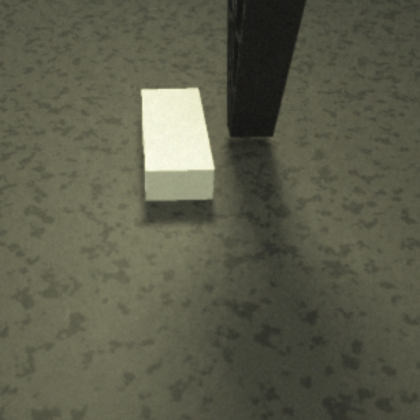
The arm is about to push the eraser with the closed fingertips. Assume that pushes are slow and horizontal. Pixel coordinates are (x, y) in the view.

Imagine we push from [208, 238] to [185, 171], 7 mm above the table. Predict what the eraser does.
It slides along with almost no turn.
